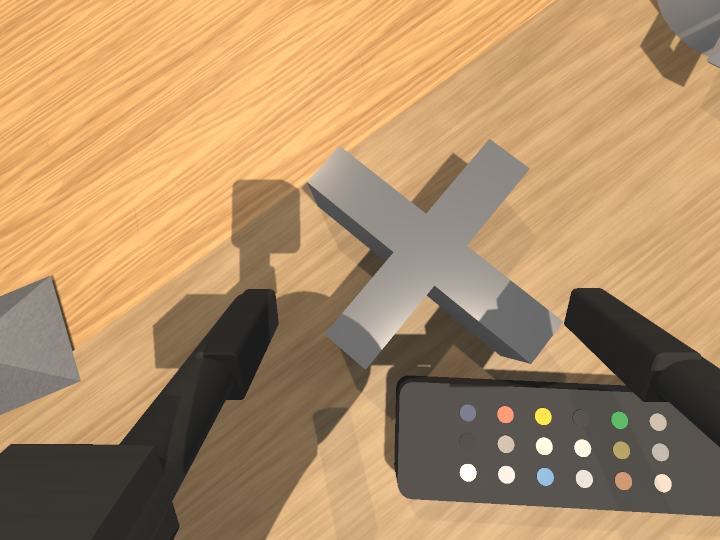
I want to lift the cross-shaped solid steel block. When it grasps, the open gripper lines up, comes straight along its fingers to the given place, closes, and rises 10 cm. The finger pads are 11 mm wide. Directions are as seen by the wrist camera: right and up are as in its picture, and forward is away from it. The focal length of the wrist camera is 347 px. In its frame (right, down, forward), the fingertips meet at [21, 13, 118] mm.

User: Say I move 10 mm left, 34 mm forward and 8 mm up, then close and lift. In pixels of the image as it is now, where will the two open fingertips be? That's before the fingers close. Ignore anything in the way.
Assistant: [272, 281] and [496, 280]

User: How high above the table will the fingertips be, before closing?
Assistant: 26 mm

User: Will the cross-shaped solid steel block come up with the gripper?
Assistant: No.
